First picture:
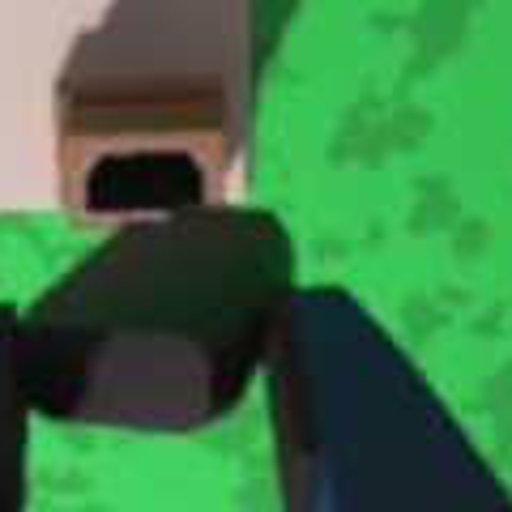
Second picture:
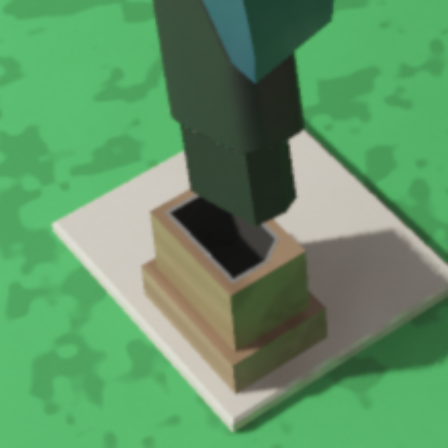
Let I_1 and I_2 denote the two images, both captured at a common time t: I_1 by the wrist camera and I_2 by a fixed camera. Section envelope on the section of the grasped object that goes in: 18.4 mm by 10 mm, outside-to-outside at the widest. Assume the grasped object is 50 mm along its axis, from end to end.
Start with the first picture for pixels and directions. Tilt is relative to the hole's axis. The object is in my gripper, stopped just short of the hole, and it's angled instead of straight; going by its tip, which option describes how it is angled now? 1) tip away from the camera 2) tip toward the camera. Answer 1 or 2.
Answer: 1
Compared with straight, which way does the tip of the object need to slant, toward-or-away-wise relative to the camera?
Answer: Toward the camera
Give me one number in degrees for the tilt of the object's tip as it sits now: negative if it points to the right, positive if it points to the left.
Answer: -18°
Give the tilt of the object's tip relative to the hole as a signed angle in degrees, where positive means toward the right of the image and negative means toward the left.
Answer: +18°
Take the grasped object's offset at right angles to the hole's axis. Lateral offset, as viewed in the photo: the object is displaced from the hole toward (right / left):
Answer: Right
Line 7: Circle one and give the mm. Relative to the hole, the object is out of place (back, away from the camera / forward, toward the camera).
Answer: Back, away from the camera, 3.2 mm
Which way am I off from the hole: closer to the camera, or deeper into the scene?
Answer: Deeper into the scene.
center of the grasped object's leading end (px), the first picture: (226, 239)
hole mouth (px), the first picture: (144, 182)
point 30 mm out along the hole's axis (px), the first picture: (153, 270)
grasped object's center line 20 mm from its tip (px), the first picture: (188, 286)
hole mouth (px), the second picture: (226, 230)
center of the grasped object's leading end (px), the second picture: (248, 198)
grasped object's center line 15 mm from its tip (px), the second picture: (235, 112)
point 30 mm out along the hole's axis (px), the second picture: (214, 103)
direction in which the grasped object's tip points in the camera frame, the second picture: [0.11, 0.94, 0.31]
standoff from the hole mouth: 18.0 mm
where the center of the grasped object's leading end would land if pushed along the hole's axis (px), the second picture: (255, 273)
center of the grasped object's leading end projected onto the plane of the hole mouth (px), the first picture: (214, 189)
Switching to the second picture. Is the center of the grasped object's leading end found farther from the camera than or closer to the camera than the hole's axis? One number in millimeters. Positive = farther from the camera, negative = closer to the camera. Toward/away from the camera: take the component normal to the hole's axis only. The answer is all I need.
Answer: -9.9
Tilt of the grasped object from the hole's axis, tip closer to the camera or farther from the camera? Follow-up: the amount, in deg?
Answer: 21° closer
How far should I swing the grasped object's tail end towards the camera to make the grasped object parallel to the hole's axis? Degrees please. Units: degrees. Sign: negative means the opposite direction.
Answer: 21
